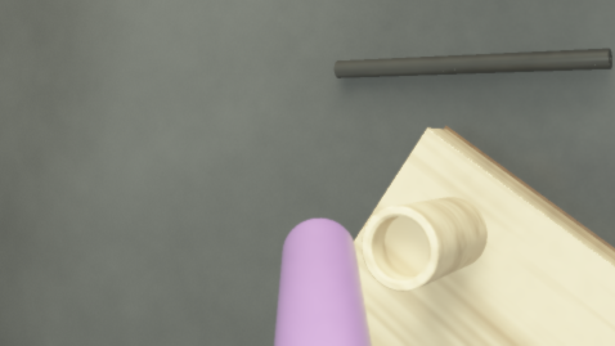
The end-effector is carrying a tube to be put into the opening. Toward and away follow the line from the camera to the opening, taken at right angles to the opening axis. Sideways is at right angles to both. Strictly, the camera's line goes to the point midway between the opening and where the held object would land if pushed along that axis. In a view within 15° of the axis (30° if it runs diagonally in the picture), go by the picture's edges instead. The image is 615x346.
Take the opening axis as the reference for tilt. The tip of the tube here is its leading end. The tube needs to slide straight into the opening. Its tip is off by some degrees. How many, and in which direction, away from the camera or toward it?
23 degrees, away from the camera.
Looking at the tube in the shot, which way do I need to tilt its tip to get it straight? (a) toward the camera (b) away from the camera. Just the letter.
a
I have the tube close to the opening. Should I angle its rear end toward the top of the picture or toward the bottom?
Top
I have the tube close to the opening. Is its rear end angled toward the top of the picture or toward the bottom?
Bottom
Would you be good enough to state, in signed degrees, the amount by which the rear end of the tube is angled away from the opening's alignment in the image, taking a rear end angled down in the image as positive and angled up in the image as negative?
+21°
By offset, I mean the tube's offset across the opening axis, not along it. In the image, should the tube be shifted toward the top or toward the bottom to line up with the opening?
Toward the bottom
